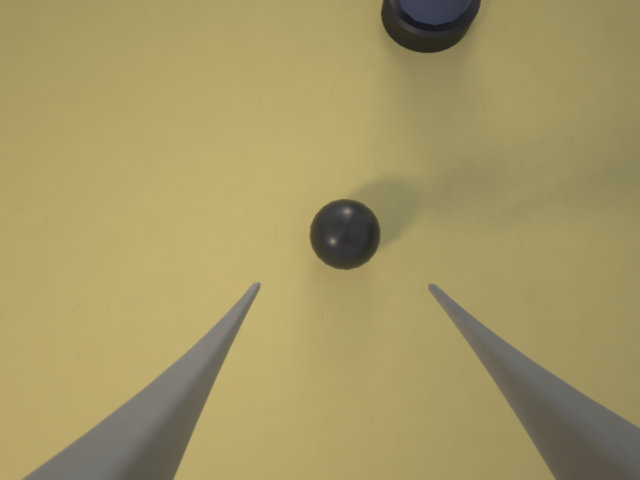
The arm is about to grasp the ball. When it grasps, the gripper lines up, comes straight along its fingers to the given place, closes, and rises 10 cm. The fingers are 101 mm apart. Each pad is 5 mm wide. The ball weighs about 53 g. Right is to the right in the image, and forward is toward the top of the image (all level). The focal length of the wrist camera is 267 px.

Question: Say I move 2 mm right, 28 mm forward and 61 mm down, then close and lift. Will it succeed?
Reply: No
